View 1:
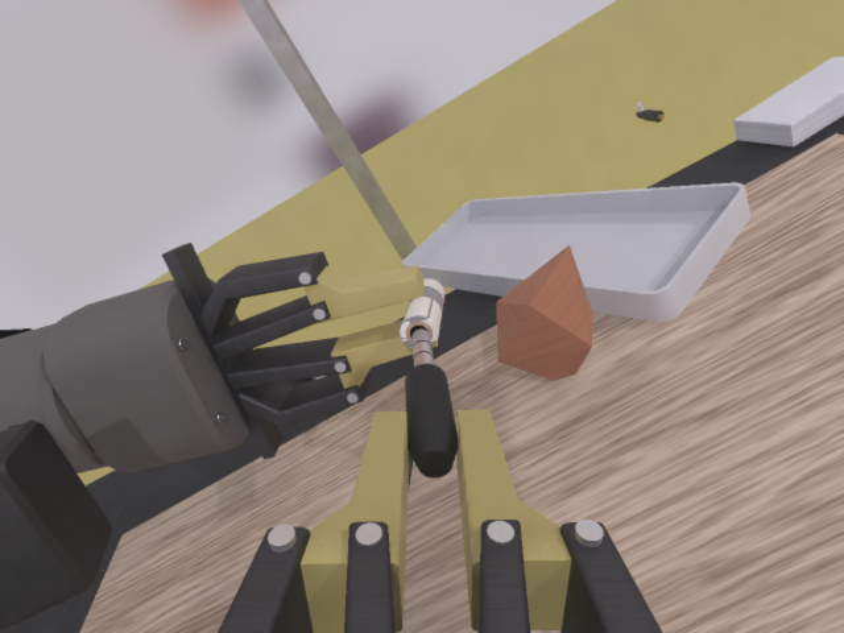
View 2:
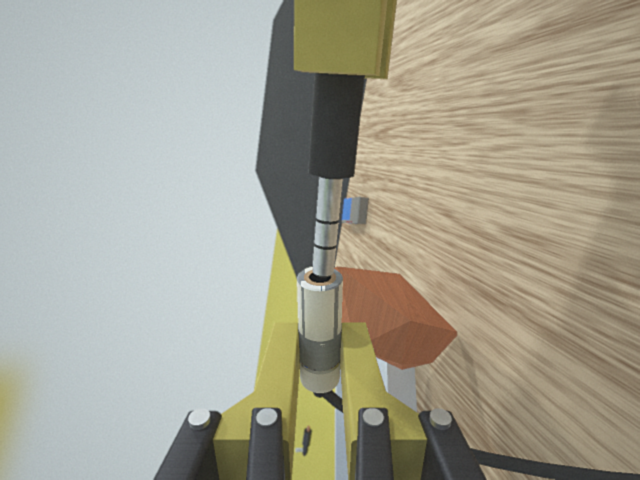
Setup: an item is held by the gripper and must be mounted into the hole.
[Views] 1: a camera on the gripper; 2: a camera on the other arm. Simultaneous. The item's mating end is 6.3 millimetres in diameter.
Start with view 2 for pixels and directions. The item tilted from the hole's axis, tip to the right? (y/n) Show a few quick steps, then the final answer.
Tip at (322, 274)
50 mm back along its center line: (337, 96)
If it were straight, that would be at (323, 96)
The difference has a component of 14.9 px to the right
At about 4.03 px/mm, that's 14.9 / 4.03 = 3.7 mm
Its tail end leans asin(3.7 / 50) = 4° that way, so its tip points to the left
So: no
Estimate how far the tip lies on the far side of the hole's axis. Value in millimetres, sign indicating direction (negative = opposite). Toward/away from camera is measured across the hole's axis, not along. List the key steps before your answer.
View 2: tip at (322, 274), hole at (319, 277)
View 1: tip at (421, 336), hole at (419, 333)
Let g be the gap along the axis, d the offset away from view 2's camera, and s the offset to the right in view 2
s ≈ 0.8 mm
In view 2 it looks 0.8 mm out along the axis: 0.85 g + 0.53 d = 0.8
In view 1 it looks 0.9 mm across the axis (right is positive): 0.88 d + 0.48 s = 0.9
Solving: g = 0.6 mm, d = 0.6 mm
So: +0.6
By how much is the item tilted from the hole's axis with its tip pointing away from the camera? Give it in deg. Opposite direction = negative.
-8
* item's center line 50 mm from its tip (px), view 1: (430, 423)
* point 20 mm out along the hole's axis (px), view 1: (412, 360)
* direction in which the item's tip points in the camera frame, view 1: [-0.05, -0.42, 0.91]
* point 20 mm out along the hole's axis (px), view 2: (319, 215)
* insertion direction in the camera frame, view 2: [0.00, 0.90, 0.44]
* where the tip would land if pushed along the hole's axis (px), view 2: (322, 276)
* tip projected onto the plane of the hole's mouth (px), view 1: (421, 335)
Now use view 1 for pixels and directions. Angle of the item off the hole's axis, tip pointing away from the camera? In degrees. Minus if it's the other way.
0
